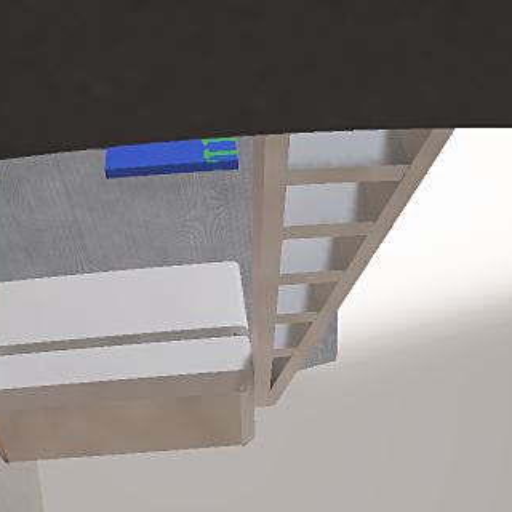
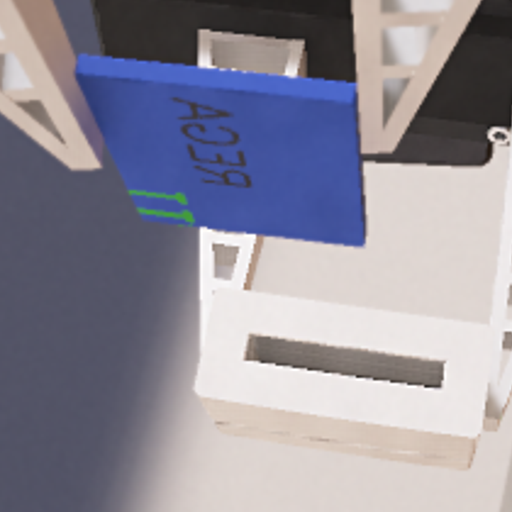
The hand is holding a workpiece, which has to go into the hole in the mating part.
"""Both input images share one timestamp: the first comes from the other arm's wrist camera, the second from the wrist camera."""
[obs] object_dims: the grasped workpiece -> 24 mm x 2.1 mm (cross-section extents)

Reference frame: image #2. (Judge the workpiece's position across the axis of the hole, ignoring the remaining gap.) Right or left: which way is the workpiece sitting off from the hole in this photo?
left
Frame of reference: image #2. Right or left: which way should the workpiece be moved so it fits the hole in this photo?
right
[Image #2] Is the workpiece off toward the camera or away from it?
away
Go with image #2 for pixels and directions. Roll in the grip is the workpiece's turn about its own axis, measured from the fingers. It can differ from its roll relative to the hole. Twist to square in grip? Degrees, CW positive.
-11°
